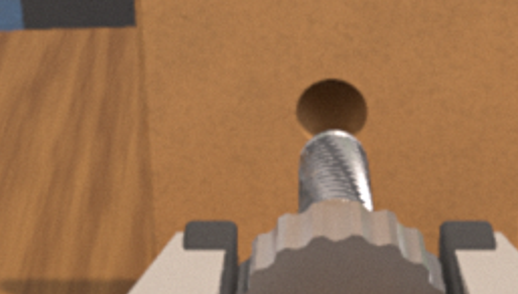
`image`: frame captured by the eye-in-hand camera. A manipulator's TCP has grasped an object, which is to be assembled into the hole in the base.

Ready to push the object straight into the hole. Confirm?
Yes. It's lined up and straight, so slide it straight in.
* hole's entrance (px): x=331, y=112
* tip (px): x=333, y=161
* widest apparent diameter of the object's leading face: 67 px
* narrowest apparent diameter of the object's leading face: 61 px
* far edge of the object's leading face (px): x=334, y=191
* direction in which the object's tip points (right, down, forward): [0.00, -0.44, 0.90]
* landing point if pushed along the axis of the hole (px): x=331, y=113
